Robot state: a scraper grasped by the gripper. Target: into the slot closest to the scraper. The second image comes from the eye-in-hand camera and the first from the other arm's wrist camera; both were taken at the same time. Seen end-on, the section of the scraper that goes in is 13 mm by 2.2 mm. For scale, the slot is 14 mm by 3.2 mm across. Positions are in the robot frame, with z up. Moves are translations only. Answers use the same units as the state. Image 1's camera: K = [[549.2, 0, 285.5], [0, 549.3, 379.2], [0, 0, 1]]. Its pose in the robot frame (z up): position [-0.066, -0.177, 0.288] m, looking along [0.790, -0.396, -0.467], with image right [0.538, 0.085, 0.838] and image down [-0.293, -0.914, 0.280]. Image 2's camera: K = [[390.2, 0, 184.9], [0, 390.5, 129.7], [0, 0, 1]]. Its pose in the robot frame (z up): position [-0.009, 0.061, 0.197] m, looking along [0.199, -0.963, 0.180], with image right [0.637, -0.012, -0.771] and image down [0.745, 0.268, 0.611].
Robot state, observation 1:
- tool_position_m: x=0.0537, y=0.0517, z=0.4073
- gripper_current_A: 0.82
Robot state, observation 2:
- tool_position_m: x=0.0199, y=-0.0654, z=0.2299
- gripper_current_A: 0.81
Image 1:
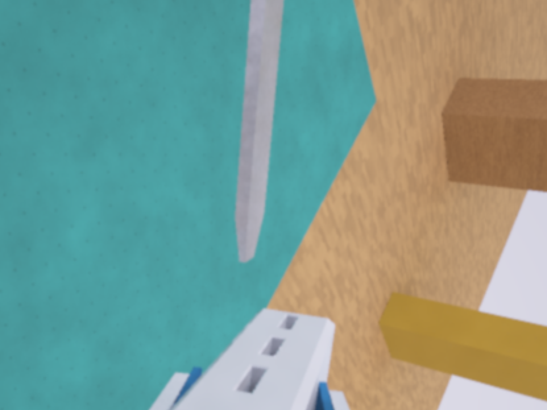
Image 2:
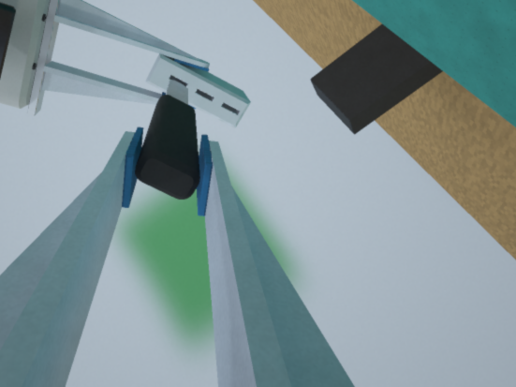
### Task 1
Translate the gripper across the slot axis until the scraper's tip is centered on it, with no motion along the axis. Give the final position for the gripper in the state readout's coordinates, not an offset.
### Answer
x=0.0218, y=-0.0655, z=0.2322
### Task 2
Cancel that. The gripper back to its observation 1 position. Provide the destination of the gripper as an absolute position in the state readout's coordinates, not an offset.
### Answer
x=0.0537, y=0.0517, z=0.4073
